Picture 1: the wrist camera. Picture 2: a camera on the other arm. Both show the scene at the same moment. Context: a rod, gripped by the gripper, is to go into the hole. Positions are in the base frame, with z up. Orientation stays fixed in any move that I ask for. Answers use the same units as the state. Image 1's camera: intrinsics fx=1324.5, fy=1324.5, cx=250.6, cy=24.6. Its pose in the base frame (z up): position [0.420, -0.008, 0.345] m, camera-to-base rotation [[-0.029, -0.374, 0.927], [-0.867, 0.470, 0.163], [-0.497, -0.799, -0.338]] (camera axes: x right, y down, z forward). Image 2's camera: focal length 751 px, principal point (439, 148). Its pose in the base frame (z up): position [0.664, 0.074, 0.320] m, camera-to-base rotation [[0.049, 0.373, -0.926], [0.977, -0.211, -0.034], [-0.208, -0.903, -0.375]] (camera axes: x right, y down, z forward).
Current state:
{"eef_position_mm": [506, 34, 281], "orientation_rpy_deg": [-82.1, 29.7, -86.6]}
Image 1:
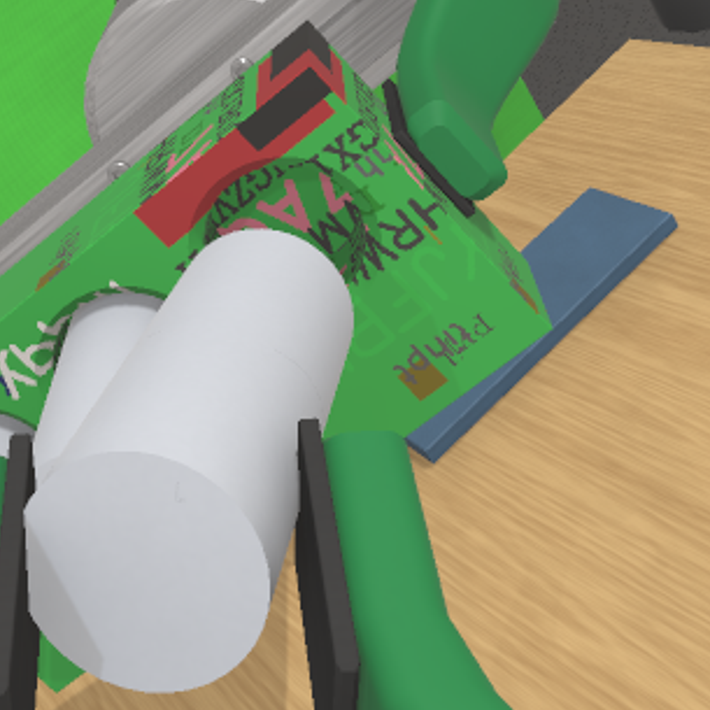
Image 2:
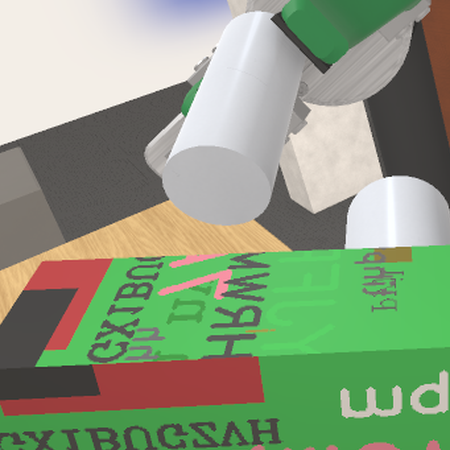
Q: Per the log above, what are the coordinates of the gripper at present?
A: [506, 34, 281]
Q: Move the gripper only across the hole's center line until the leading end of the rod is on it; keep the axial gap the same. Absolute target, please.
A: [505, 36, 273]
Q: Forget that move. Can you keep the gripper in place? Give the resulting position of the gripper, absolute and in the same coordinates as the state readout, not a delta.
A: [506, 34, 281]
